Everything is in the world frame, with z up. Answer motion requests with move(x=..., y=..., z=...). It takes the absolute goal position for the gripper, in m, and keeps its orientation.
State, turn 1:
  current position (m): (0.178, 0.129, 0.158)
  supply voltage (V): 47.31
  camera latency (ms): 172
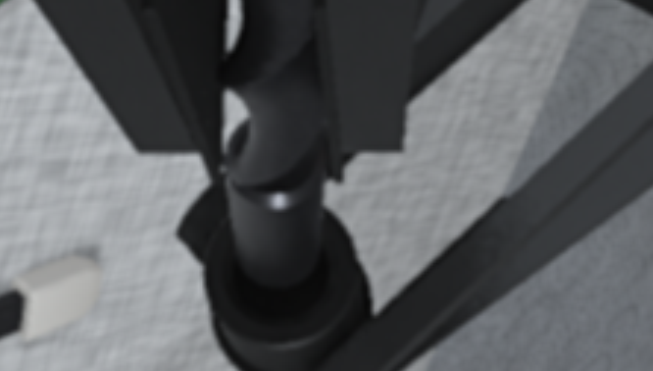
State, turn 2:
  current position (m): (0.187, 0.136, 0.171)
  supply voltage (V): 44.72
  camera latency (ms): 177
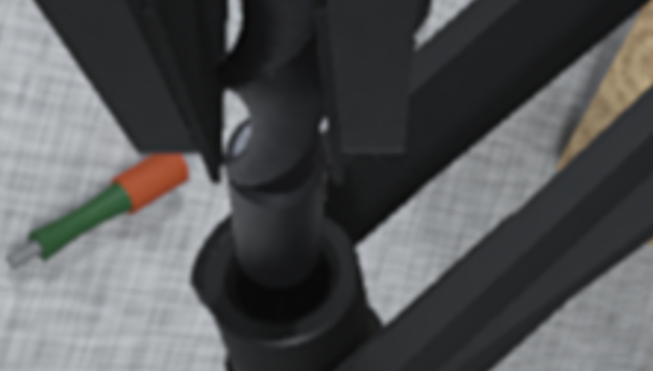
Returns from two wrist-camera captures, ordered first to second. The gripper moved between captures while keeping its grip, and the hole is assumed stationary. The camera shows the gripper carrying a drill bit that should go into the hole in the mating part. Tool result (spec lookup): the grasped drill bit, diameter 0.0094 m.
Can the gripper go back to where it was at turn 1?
move(x=0.178, y=0.129, z=0.158)
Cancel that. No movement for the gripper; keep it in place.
move(x=0.187, y=0.136, z=0.171)
